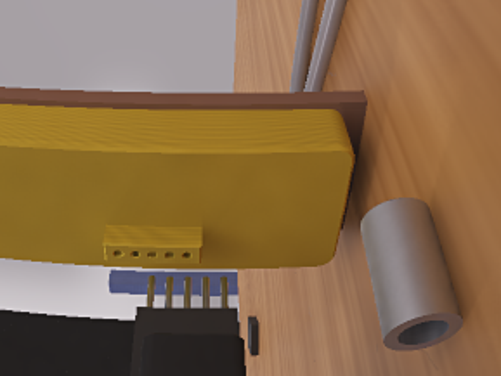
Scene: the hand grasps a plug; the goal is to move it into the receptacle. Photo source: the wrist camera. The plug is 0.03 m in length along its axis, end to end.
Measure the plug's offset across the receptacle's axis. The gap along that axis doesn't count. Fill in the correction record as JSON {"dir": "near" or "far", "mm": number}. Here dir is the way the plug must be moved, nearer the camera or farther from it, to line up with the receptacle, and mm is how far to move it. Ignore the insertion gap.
{"dir": "far", "mm": 1}
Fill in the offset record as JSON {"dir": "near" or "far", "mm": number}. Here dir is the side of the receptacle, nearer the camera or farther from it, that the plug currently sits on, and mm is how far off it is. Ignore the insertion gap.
{"dir": "near", "mm": 1}
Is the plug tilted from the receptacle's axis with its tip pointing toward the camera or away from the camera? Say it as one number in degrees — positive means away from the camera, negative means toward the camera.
0.0
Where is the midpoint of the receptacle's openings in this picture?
(152, 255)
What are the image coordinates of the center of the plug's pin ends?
(187, 278)
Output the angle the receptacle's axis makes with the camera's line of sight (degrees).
49.7
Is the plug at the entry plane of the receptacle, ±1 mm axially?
No
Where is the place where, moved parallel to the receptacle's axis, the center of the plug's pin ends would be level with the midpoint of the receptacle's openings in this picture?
(188, 254)
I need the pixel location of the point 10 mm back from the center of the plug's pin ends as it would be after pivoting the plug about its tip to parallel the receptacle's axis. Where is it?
(186, 318)
